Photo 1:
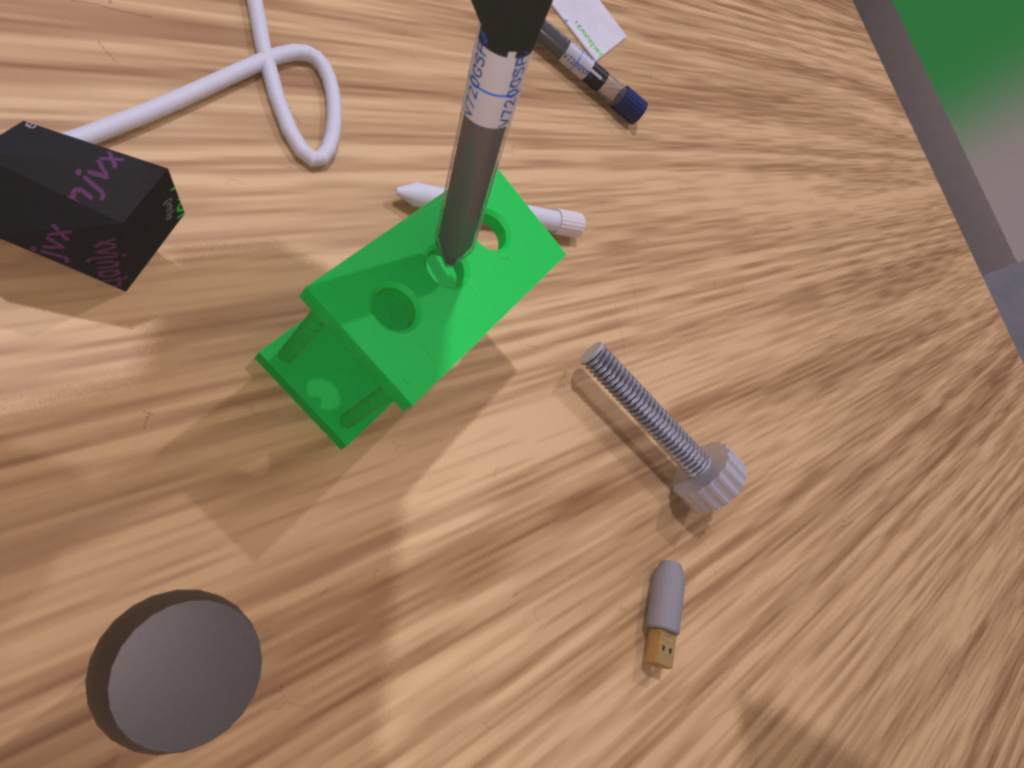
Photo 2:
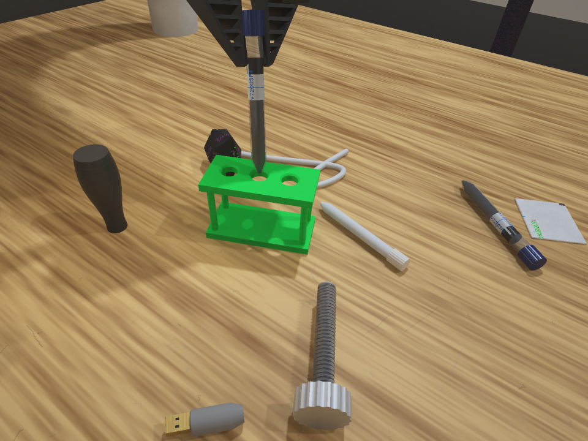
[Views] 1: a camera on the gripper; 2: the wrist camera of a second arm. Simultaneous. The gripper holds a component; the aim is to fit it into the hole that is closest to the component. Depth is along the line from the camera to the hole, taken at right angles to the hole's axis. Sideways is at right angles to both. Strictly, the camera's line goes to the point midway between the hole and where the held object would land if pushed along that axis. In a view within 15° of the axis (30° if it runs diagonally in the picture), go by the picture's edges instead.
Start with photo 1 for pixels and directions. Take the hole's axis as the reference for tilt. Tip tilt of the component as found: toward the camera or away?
As found, the tip is tilted 6° away from the camera.
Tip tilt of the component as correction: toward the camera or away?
As correction, the tip should be tilted 6° toward the camera.
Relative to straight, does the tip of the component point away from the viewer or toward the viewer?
away
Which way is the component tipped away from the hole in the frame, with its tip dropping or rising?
dropping
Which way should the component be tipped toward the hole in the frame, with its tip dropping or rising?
rising
